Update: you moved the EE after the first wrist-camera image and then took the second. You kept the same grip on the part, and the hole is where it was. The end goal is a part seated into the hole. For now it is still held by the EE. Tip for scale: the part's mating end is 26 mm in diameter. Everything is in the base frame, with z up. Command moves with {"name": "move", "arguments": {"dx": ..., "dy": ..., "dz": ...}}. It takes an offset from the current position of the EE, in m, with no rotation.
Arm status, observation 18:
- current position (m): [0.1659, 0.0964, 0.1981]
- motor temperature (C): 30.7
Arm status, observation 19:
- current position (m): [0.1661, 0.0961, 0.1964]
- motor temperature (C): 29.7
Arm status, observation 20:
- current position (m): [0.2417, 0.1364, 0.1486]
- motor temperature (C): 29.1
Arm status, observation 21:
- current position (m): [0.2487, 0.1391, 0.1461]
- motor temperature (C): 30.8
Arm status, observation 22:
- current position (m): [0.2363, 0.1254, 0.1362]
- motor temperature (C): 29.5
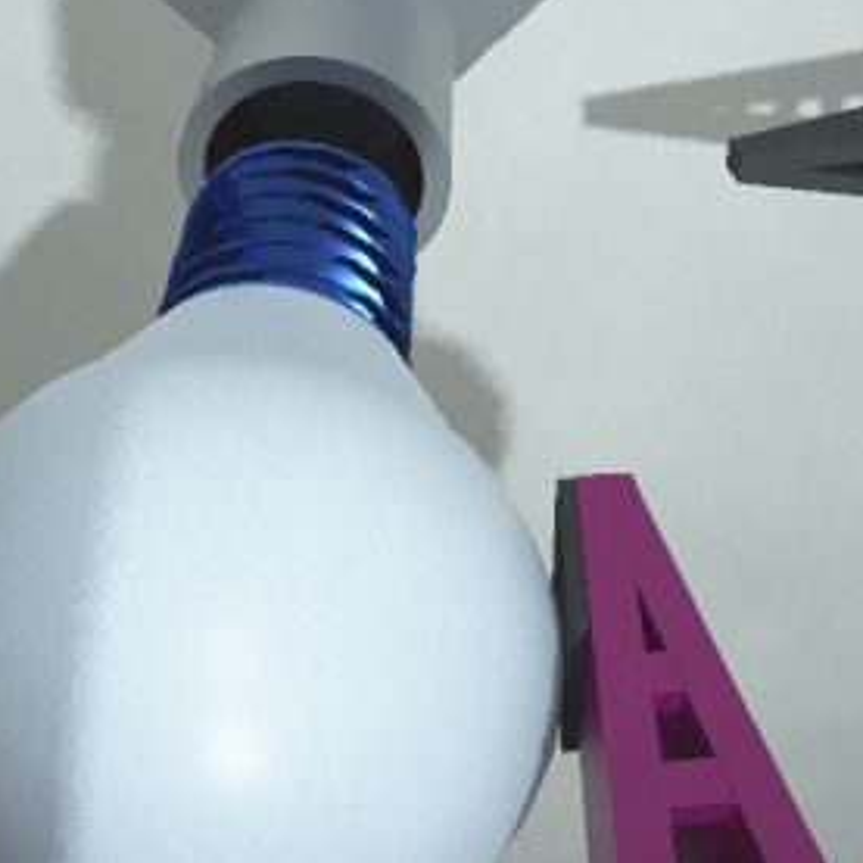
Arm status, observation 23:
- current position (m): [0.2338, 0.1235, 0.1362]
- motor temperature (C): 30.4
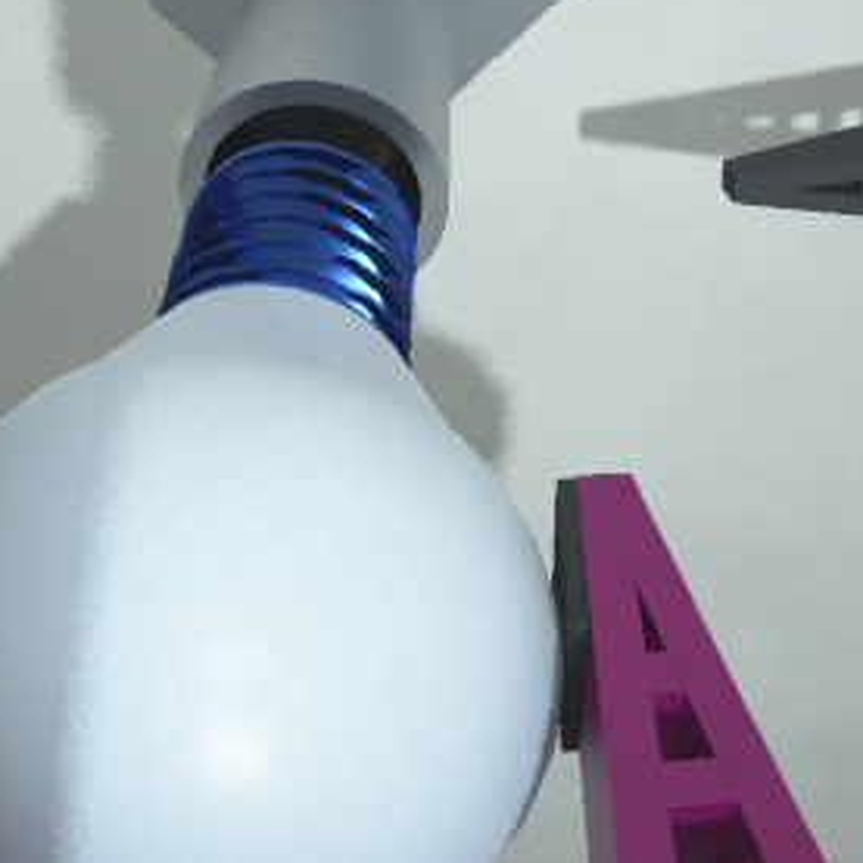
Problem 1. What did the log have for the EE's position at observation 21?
[0.2487, 0.1391, 0.1461]
